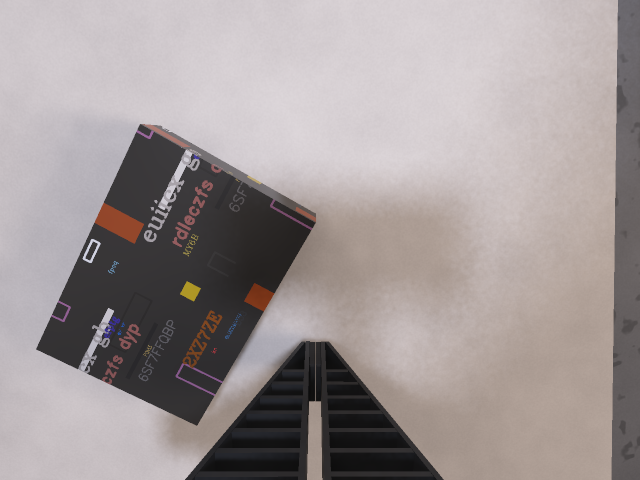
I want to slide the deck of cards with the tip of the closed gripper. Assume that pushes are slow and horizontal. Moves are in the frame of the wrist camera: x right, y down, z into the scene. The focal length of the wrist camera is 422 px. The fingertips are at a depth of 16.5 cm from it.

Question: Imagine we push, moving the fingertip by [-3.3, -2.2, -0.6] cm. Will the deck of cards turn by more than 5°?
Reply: No
